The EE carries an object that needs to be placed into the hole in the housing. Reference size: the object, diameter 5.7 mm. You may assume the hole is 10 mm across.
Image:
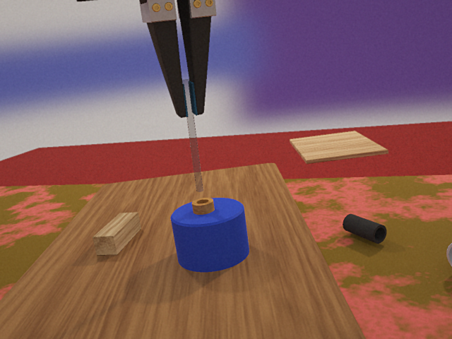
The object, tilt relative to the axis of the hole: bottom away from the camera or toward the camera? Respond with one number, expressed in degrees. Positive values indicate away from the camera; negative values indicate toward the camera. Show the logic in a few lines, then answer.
If it were straight, the object would be seen about 73° from end-on
It's seen about 66° from end-on
Its top leans 73 - 66 = 7° toward the camera, so its bottom points away from the camera
Final answer: 7
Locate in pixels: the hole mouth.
(202, 201)
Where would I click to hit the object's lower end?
(199, 190)
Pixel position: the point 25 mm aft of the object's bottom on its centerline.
(196, 161)
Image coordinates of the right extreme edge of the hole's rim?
(208, 200)
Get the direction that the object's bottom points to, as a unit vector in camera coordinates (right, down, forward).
[0.09, 0.92, 0.37]
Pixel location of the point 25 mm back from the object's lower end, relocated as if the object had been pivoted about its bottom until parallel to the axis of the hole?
(195, 160)
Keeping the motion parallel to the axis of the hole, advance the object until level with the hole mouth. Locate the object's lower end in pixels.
(201, 200)
